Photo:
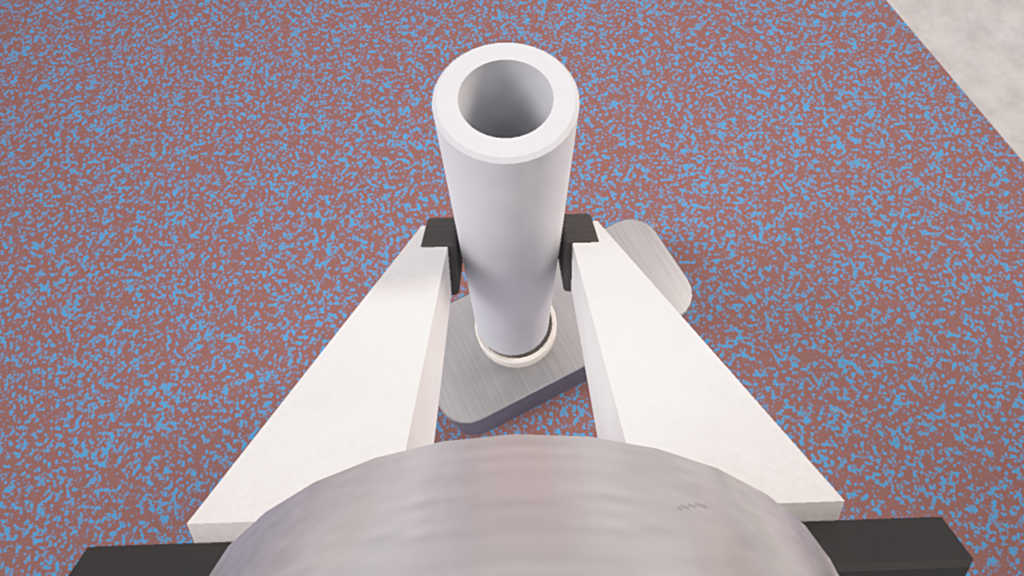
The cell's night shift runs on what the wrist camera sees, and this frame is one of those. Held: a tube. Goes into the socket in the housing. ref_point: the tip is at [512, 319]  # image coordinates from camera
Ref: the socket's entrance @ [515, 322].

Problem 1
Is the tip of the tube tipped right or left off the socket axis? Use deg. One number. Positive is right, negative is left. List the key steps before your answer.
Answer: Tip at [512, 319]
50 mm back along its center line: [510, 250]
If it were straight, that would be at [500, 249]
The difference has a component of 9.9 px right
At about 4.36 px/mm, that's 9.9 / 4.36 = 2.3 mm
Its rear end leans asin(2.3 / 50) = 3° that way, so its tip points left
Final answer: -3
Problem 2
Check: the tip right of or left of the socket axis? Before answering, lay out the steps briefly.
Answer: Tip at [512, 319], socket at [515, 322]
Gap along the axis ≈ 1.6 mm
Pushed straight in, it lands at [512, 321]
Its miss has a component of 2.7 px left
Scale that way ≈ 3.27 px/mm
Offset = 2.7 / 3.27 = 0.8 mm
Final answer: Left
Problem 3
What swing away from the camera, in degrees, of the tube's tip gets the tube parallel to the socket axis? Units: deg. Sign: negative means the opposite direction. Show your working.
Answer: Tip at [512, 319]
50 mm back along its center line: [510, 250]
If it were straight, that would be at [500, 249]
The difference has a component of 1.9 px toward the camera
At about 3.94 px/mm, that's 1.9 / 3.94 = 0.5 mm
Its rear end leans asin(0.5 / 50) = 1° that way, so its tip points away from the camera
Final answer: -1
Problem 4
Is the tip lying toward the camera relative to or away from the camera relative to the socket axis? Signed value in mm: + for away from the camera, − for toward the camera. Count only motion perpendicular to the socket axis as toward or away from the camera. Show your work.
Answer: Tip at [512, 319], socket at [515, 322]
Gap along the axis ≈ 1.6 mm
Pushed straight in, it lands at [512, 321]
Its miss has a component of 1.8 px away from the camera
Scale that way ≈ 3.1 px/mm
Offset = 1.8 / 3.1 = 0.6 mm
Final answer: 0.6
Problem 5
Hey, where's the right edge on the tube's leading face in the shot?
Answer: [548, 314]
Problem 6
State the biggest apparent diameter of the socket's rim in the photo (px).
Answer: 73 px
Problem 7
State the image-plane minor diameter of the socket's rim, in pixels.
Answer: 69 px
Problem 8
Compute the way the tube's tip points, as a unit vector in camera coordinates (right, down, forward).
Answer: [0.00, 0.37, 0.93]
